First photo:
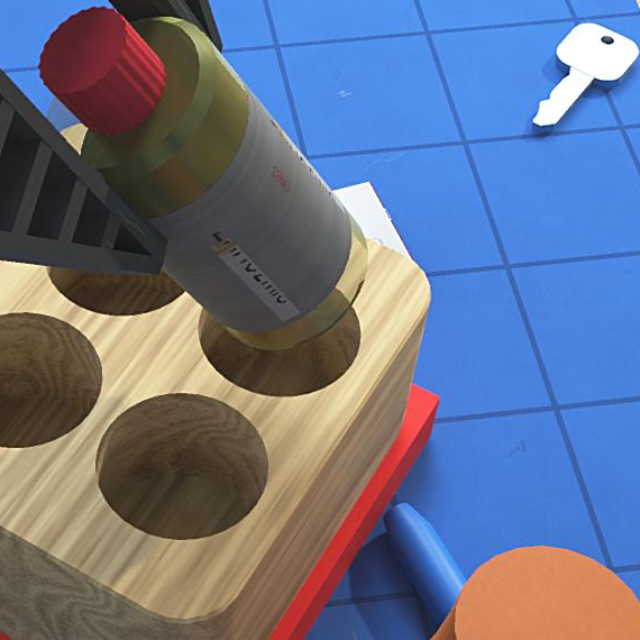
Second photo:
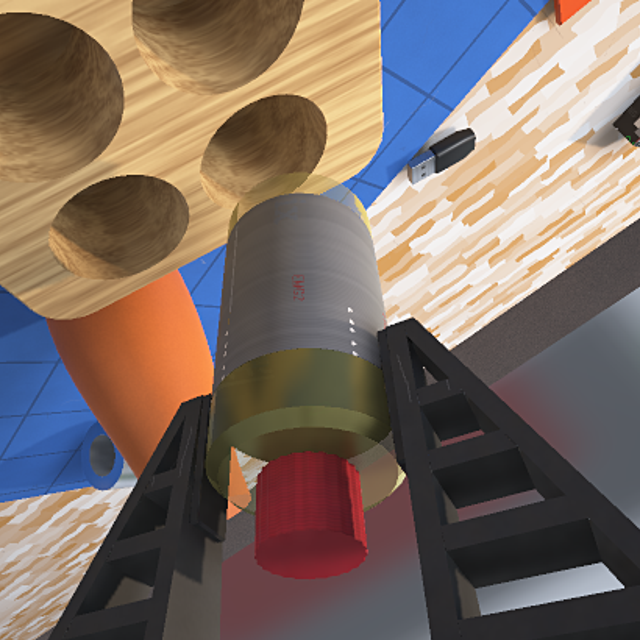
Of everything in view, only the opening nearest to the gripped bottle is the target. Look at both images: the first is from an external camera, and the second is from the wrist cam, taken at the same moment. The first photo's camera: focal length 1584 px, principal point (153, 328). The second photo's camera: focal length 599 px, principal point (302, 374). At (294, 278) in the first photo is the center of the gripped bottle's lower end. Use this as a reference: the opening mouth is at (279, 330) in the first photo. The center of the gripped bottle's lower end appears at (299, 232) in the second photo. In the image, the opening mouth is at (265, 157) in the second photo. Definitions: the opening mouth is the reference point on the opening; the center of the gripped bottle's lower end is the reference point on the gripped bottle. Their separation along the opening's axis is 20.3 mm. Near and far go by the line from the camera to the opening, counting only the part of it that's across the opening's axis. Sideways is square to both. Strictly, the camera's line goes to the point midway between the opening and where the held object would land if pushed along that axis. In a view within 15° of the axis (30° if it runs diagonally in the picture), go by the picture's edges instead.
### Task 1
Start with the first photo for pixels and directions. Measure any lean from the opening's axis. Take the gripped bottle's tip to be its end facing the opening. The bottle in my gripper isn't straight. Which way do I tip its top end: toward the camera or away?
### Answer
Away from the camera.
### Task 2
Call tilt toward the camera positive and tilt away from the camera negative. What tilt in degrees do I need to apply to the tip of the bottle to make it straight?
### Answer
+12°
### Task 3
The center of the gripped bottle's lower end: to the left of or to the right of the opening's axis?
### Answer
Right
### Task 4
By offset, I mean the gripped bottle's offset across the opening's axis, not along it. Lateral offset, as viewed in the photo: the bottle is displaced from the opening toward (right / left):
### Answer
Right
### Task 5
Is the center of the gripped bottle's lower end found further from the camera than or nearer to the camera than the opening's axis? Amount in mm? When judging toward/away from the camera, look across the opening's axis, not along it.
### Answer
Nearer, 3 mm
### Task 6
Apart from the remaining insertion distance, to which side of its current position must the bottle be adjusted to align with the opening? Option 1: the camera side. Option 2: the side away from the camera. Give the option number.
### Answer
2
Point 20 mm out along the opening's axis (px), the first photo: (286, 265)
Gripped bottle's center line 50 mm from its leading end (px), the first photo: (165, 138)
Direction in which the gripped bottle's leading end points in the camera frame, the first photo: [0.49, 0.43, 0.76]
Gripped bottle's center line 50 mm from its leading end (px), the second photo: (305, 409)
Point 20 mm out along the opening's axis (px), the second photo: (305, 219)
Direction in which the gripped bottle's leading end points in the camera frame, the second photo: [-0.03, -0.75, 0.67]
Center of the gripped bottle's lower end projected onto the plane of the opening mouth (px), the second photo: (260, 170)
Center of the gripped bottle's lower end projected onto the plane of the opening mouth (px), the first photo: (287, 343)
